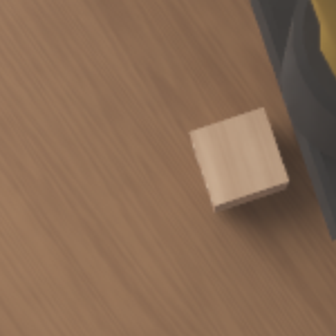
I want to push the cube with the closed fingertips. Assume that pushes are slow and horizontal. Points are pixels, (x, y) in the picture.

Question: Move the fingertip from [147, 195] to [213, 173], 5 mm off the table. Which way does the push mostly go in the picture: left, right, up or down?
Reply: right

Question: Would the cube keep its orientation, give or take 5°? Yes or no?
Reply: Yes
